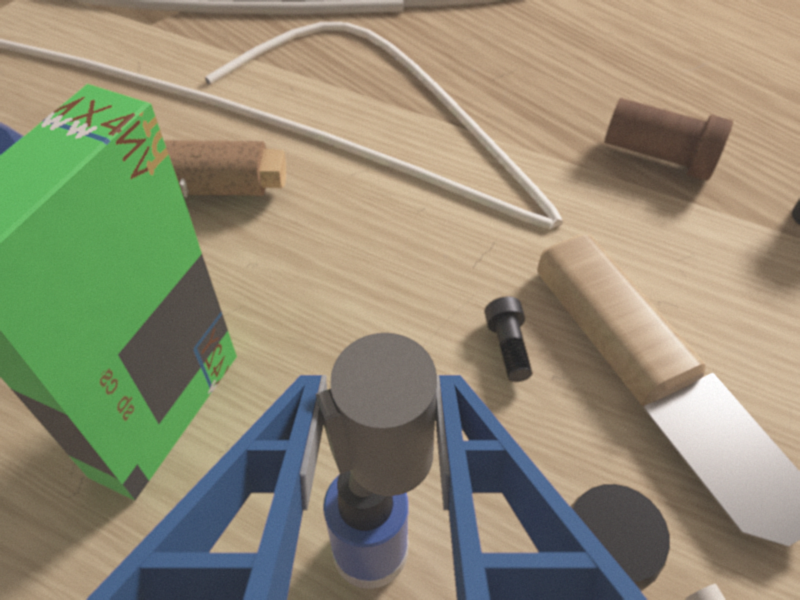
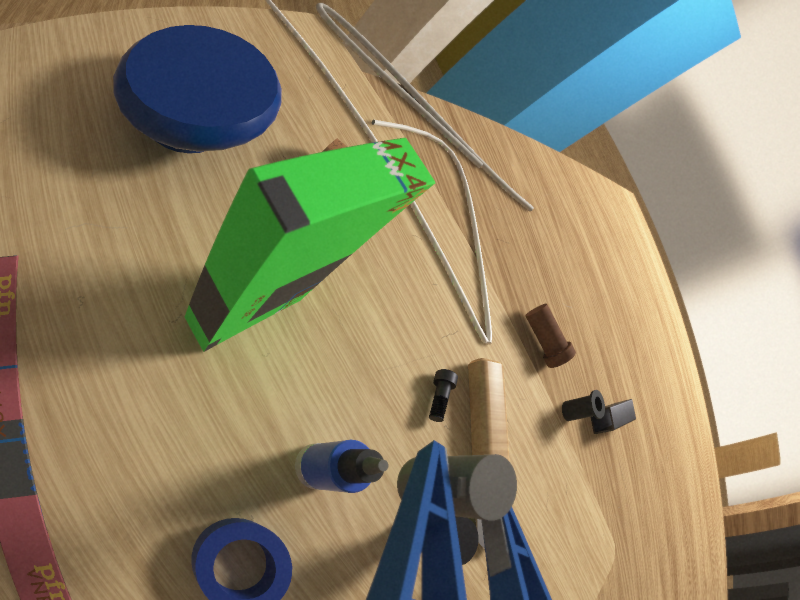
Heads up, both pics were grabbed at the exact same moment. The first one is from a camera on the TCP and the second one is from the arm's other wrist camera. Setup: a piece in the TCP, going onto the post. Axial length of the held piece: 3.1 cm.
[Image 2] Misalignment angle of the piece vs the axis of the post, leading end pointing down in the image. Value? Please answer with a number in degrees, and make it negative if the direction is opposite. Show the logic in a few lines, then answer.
Leading end at (419, 483)
30 mm back along its center line: (492, 487)
If it were straight, that would be at (496, 481)
The difference has a component of 5.5 px down in the image
At about 4.06 px/mm, that's 5.5 / 4.06 = 1.4 mm
Its rear end leans asin(1.4 / 30) = 3° that way, so its leading end points up in the image
Answer: -3
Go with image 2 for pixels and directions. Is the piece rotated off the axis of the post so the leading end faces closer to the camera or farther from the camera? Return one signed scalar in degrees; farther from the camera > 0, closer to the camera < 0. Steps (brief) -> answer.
Leading end at (419, 483)
30 mm back along its center line: (492, 487)
If it were straight, that would be at (496, 481)
The difference has a component of 3.9 px closer to the camera
At about 2.77 px/mm, that's 3.9 / 2.77 = 1.4 mm
Its rear end leans asin(1.4 / 30) = 3° that way, so its leading end points farther from the camera
Answer: +3
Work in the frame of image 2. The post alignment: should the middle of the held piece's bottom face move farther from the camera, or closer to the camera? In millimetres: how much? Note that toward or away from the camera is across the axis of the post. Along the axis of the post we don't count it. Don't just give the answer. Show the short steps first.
Image 2: leading end at (419, 483), post at (383, 465)
Image 1: leading end at (390, 454), post at (362, 467)
Let g be the gap along the axis, d the offset away from image 2's camera, and s the offset downward in image 2
s ≈ 5.7 mm
In image 2 it looks 10.4 mm out along the axis: 0.55 g + 0.84 d - 0.03 s = 10.4
In image 1 it looks 5.6 mm across the axis (right is positive): 0.94 d + 0.33 s = 5.6
Solving: g = 13.2 mm, d = 4.0 mm
Answer: closer, 4.0 mm
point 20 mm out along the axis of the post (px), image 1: (357, 421)
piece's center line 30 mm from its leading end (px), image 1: (383, 379)
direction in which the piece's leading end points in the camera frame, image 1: [0.02, 0.56, 0.83]
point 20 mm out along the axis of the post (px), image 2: (422, 463)
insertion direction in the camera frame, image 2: [-0.59, 0.33, 0.74]
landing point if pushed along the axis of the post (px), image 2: (393, 482)
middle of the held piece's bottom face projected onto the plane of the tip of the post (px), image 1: (391, 482)
